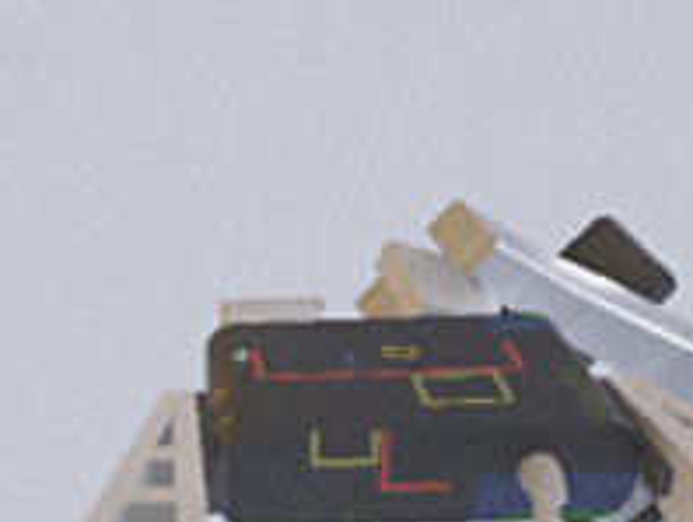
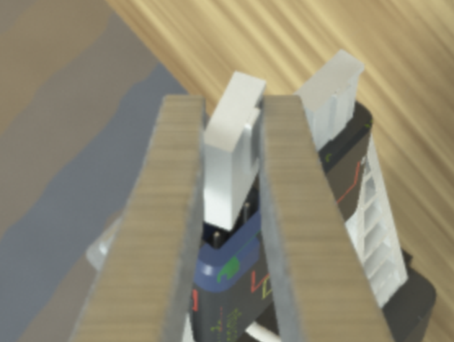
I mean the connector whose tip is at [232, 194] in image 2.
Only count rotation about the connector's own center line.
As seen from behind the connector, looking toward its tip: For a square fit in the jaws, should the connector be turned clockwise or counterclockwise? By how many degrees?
Counterclockwise, 22 degrees
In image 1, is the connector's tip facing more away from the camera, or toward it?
Toward
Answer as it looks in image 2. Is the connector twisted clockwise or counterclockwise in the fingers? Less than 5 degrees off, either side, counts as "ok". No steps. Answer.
Clockwise
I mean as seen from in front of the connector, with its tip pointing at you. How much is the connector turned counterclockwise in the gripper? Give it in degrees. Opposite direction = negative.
+22
